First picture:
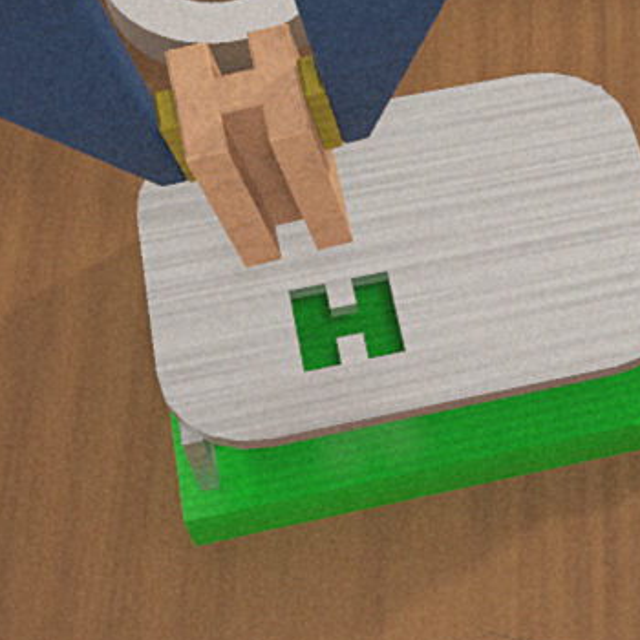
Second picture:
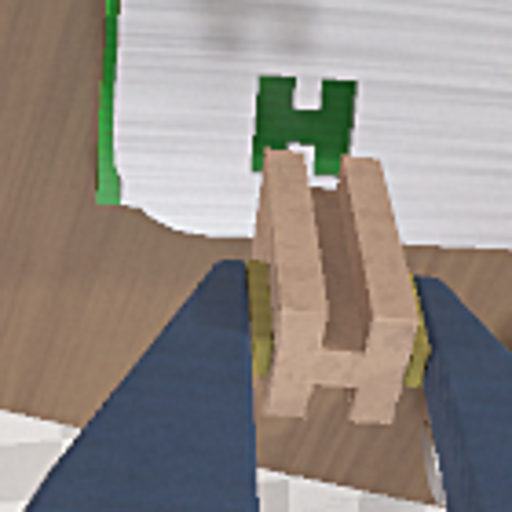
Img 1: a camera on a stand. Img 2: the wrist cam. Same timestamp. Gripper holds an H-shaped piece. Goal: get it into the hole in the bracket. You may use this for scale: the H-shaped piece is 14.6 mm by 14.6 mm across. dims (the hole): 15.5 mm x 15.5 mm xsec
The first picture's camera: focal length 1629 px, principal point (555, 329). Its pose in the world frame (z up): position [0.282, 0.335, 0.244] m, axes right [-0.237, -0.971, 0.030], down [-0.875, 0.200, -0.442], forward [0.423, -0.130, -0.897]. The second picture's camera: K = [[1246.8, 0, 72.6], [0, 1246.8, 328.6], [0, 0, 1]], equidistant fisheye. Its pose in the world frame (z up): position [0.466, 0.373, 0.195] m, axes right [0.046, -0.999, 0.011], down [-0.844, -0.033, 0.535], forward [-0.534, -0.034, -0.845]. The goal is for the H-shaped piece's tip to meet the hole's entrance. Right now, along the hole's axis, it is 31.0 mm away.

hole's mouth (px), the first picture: (346, 320)
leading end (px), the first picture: (289, 207)
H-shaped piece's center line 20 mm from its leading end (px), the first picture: (260, 142)
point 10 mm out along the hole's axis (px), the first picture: (338, 281)
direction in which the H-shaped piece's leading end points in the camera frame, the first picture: [0.03, 0.33, 0.94]
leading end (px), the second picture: (314, 201)
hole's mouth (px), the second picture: (304, 127)
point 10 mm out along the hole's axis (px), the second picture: (317, 144)
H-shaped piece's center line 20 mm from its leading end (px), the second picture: (328, 294)
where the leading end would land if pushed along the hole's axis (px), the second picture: (273, 138)
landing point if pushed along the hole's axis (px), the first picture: (319, 337)
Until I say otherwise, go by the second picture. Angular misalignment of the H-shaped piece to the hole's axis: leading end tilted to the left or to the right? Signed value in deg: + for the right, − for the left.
5
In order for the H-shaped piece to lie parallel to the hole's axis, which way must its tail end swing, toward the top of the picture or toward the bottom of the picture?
up
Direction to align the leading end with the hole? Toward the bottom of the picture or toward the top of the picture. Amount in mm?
up, 1.9 mm
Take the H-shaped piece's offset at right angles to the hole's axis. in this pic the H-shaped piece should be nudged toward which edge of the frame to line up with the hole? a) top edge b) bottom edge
a
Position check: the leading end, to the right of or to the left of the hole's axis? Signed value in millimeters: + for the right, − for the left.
-4.6
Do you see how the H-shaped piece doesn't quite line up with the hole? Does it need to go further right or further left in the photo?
It needs to go further right.
